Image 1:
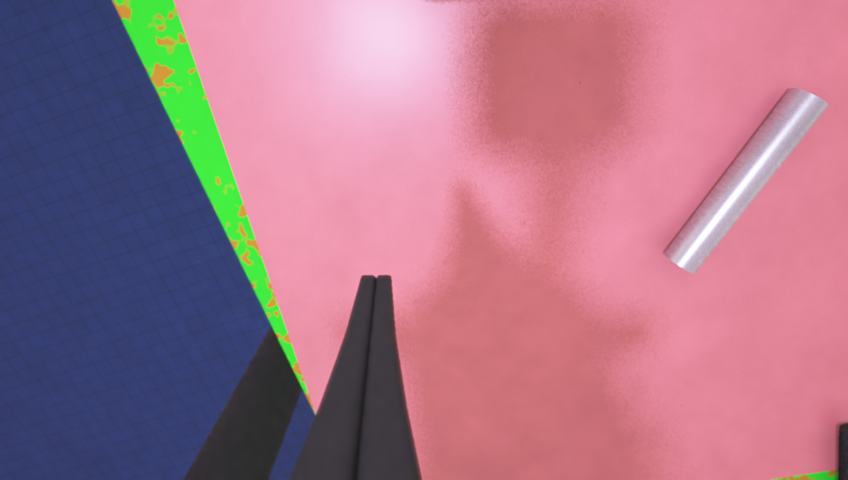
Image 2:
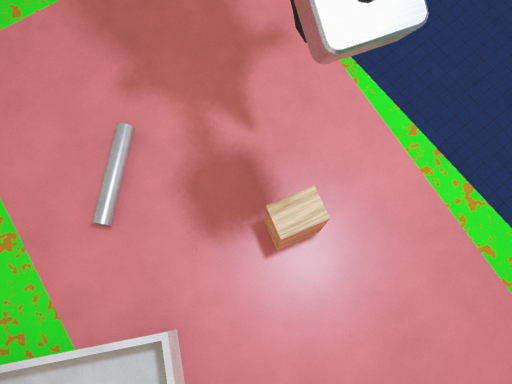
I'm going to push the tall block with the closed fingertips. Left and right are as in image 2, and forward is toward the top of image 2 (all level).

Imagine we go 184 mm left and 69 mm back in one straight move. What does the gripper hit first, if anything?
Nothing
